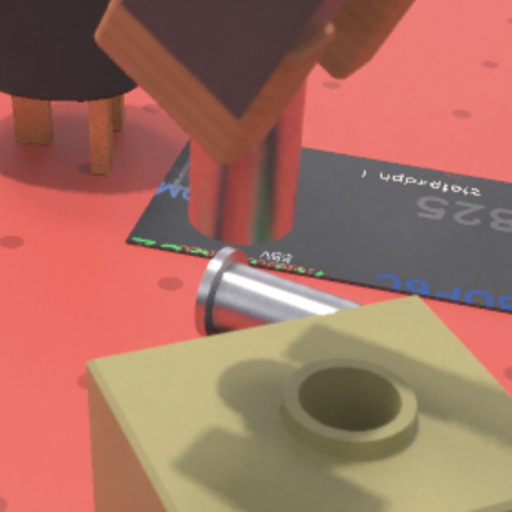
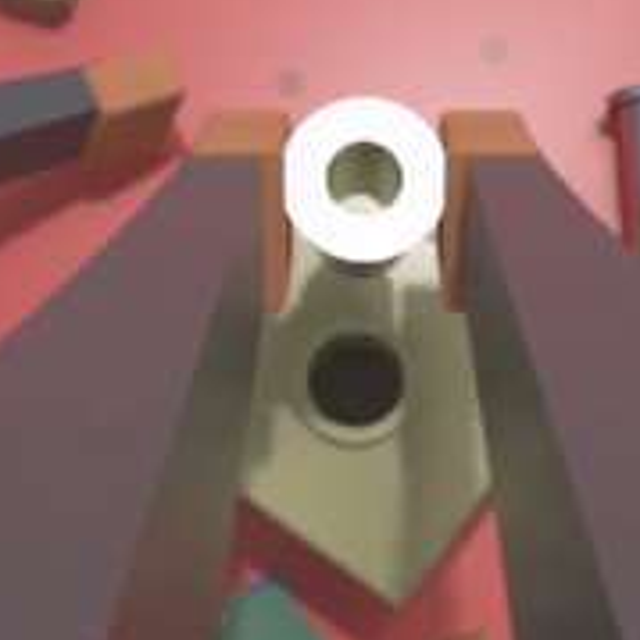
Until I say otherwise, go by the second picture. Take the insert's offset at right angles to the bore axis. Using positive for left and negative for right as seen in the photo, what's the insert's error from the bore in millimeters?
-0.7 mm
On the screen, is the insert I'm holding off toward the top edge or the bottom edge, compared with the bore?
top
